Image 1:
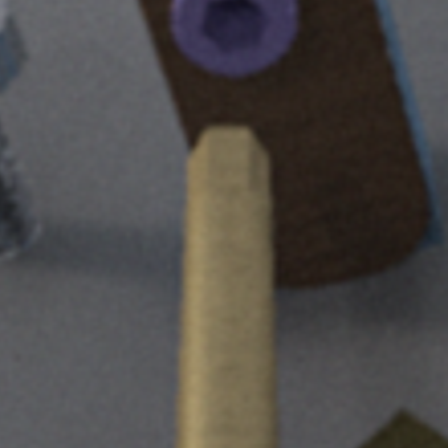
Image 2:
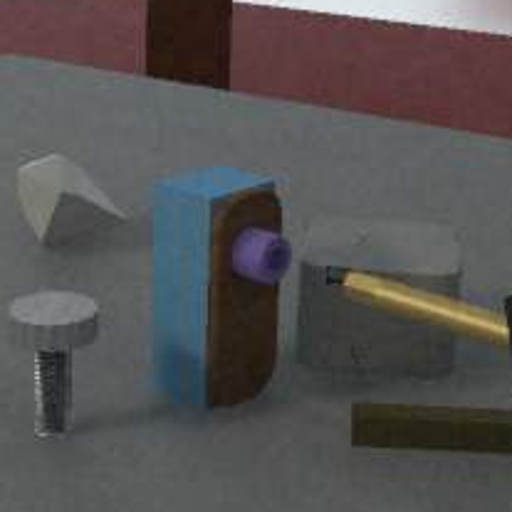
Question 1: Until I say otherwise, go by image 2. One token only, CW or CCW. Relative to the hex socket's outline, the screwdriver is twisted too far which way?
CW
